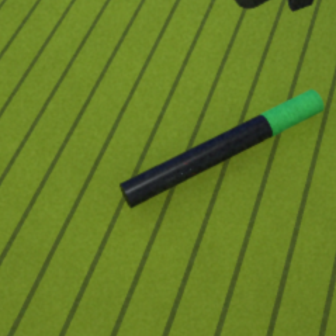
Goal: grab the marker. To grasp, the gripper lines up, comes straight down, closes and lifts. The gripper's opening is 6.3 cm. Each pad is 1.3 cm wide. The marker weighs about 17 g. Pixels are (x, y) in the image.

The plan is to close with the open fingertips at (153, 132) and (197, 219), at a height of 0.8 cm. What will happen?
It's held firmly, and lifts cleanly.
